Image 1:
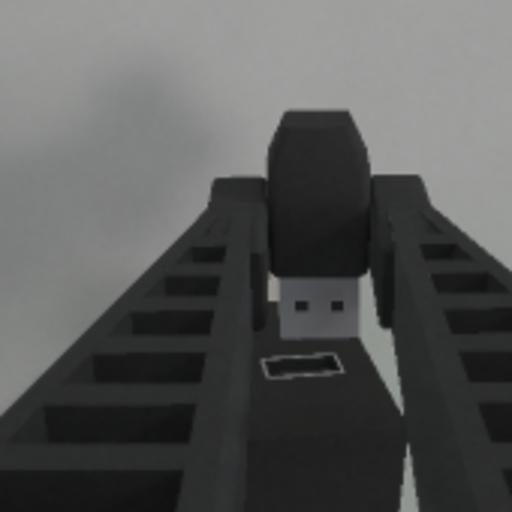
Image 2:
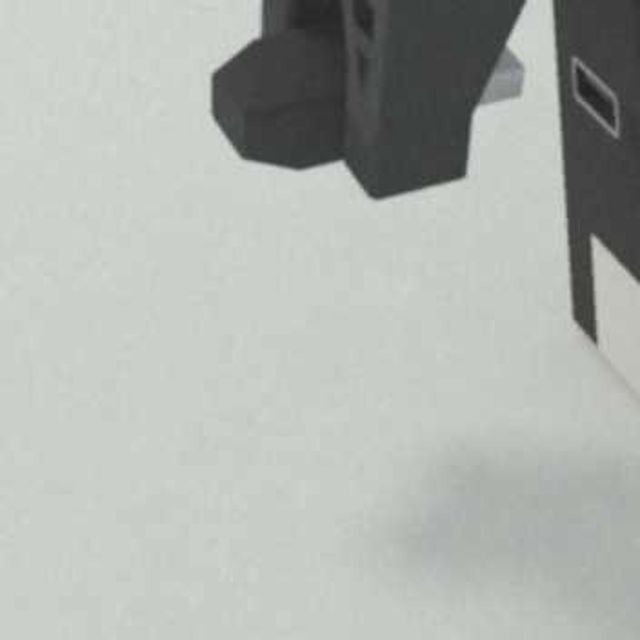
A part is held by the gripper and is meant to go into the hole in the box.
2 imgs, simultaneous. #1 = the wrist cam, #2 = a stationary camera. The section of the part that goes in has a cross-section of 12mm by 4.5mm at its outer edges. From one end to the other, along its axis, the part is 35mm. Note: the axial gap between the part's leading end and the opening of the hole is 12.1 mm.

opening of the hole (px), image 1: (302, 366)
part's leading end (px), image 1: (319, 330)
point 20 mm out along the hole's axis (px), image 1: (310, 255)
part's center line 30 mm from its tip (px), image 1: (317, 150)
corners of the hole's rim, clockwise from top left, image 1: (263, 360), (333, 355), (341, 371), (269, 377)
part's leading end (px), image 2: (500, 53)
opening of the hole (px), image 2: (595, 96)
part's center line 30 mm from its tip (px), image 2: (267, 107)
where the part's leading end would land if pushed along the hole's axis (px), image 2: (593, 31)
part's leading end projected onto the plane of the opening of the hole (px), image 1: (313, 399)
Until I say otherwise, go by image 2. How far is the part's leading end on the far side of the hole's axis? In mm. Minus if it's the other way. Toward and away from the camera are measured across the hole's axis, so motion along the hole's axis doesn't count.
-4.6
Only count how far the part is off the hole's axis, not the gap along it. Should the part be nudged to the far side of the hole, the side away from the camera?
Yes
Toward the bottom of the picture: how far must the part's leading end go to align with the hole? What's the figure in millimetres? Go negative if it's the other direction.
7.7
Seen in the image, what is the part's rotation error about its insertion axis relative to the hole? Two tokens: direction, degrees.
clockwise 13
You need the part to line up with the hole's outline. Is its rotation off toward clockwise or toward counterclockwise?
It's off toward clockwise.
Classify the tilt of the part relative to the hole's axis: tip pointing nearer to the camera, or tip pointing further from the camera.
further
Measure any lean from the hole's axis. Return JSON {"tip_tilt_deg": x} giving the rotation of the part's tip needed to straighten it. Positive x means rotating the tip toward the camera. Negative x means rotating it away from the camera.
{"tip_tilt_deg": 6}
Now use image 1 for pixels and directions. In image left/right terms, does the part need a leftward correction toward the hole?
Yes
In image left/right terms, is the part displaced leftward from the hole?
No
